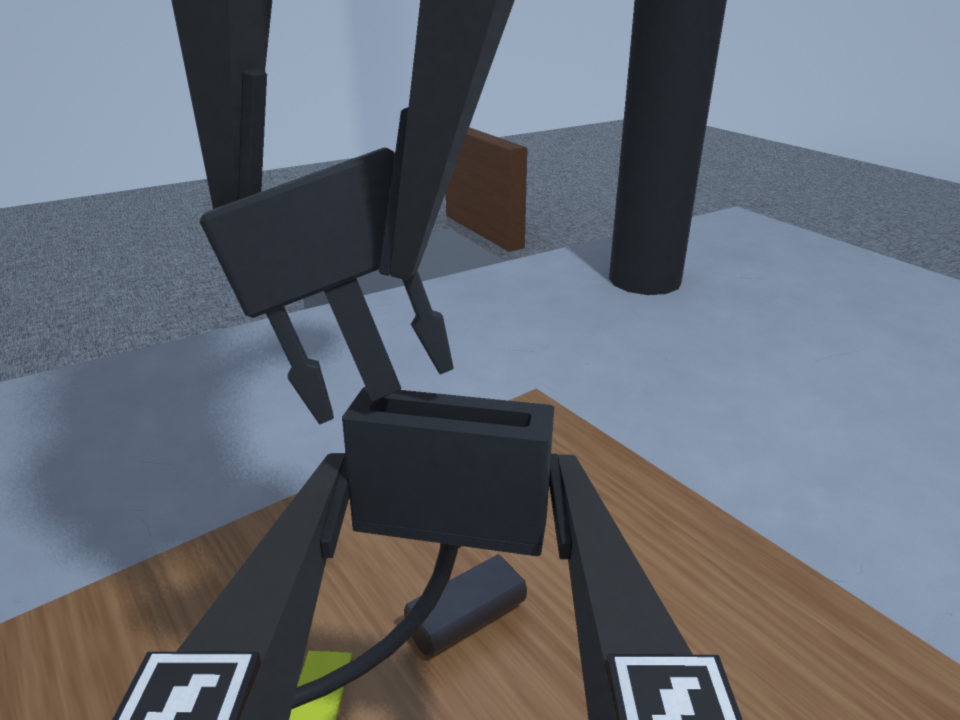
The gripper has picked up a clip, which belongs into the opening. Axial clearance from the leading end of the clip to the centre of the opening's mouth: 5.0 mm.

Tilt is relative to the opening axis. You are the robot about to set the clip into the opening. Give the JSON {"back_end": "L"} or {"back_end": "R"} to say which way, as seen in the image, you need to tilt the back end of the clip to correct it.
{"back_end": "R"}
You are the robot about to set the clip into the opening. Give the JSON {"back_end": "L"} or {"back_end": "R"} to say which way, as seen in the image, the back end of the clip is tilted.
{"back_end": "L"}
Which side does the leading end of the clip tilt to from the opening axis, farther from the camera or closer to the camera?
closer
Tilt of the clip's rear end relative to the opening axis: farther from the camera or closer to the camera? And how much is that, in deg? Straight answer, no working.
4.3° farther
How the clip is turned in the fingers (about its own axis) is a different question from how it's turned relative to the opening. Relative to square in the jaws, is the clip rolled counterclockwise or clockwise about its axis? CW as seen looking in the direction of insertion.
counterclockwise
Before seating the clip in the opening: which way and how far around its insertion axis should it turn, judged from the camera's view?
clockwise 26.8°
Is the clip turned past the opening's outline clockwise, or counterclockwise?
counterclockwise
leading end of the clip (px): [386, 392]
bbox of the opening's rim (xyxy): [367, 397, 532, 427]
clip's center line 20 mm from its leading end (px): [352, 312]
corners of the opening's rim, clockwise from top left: [376, 397], [532, 413], [528, 427], [367, 410]
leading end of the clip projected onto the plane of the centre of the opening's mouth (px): [387, 412]
